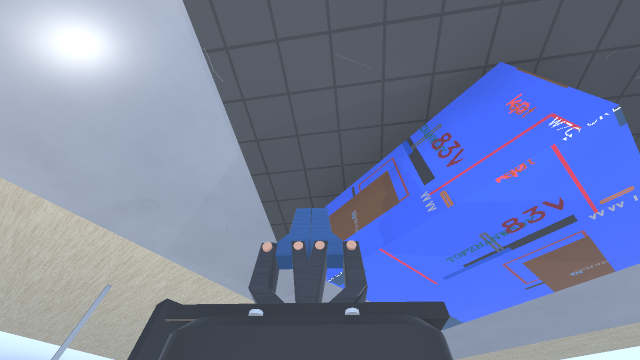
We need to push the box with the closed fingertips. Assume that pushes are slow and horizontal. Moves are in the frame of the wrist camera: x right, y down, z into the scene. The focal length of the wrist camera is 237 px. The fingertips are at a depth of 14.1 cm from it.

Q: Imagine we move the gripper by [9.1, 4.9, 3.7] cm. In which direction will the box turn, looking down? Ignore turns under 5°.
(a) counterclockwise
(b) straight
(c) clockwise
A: a

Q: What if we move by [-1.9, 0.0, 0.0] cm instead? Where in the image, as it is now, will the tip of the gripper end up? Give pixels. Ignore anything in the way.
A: [280, 215]

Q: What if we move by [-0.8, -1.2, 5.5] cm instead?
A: [305, 190]

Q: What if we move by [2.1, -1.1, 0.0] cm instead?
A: [346, 196]

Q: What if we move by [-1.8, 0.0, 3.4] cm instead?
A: [289, 208]
